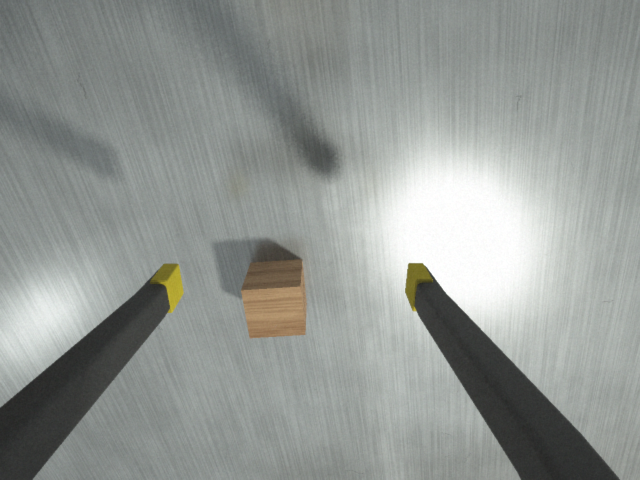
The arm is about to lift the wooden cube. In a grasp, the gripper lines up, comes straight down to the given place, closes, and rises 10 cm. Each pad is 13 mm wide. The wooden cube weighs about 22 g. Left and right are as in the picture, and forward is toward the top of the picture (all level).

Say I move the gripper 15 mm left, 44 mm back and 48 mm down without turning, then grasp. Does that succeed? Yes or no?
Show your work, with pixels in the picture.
Open fingertips: [192, 302] and [357, 301]
Their height above the table: 19 mm
Way in: clear.
The fingers overlap it by 14 mm from their tips.
Width at the pads: 33 mm
Once gripped, the pads press on it head-on.
Weight: about 22 g
Center of mass: [276, 297], 2 mm horizontally from the middle of where it's gripped
The pads can hold that.
Answer: Yes
